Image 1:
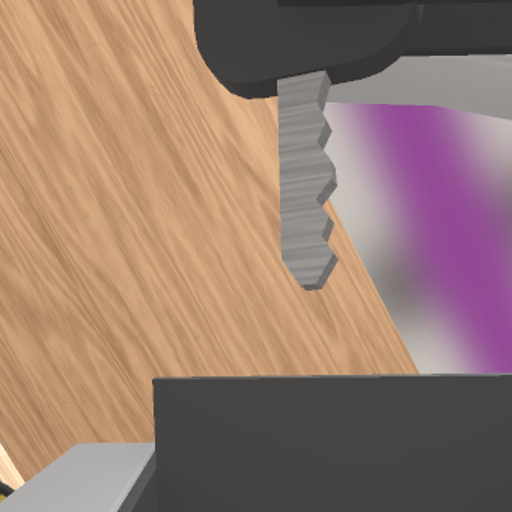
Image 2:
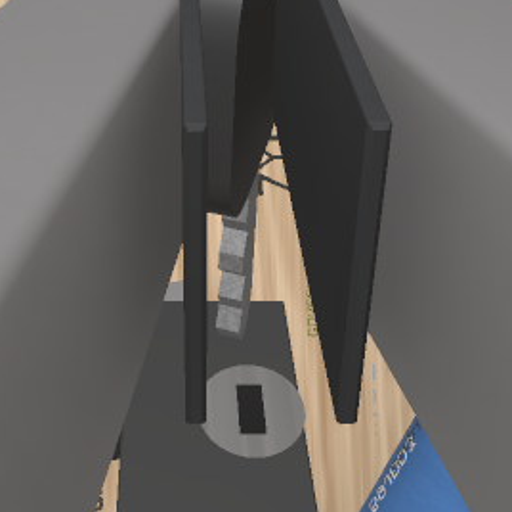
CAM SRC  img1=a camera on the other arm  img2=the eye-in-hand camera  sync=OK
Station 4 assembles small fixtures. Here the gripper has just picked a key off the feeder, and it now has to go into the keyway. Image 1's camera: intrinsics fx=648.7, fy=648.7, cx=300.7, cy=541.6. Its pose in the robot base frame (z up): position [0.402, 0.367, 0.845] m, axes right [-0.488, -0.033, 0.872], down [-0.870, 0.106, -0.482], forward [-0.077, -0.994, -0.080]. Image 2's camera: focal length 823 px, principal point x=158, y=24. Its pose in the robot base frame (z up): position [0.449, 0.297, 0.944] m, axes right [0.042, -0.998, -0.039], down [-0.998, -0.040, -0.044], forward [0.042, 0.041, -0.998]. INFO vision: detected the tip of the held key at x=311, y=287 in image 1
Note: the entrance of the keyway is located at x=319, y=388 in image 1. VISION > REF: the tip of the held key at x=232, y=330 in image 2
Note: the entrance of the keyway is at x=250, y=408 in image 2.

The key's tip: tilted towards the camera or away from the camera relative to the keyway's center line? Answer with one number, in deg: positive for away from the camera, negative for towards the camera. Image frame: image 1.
-1.2
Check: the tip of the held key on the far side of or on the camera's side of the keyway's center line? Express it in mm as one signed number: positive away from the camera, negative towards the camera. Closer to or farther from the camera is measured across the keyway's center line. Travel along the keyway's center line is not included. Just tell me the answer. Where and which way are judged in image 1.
-2.2
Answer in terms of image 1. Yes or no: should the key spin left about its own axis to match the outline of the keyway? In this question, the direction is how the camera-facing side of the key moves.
No
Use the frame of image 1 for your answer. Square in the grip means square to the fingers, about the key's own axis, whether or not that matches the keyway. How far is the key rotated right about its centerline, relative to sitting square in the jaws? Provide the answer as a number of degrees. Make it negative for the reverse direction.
-17.4
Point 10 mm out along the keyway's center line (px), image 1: x=318, y=300
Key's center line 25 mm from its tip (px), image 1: x=306, y=45
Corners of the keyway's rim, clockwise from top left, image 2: x=235, y=384, x=261, y=384, x=267, y=434, x=240, y=434
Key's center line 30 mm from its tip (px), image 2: x=245, y=86
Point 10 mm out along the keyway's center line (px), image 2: x=253, y=343
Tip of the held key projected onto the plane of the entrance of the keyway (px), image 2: x=230, y=402
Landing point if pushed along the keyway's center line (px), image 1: x=312, y=386
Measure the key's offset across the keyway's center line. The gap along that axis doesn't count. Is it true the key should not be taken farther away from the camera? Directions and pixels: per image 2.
Yes
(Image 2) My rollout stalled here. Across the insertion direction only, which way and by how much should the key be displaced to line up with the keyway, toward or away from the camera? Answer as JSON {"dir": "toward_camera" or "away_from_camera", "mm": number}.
{"dir": "toward_camera", "mm": 0.7}
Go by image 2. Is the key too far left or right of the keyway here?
left
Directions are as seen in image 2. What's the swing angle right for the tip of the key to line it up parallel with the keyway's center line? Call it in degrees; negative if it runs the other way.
+1.1
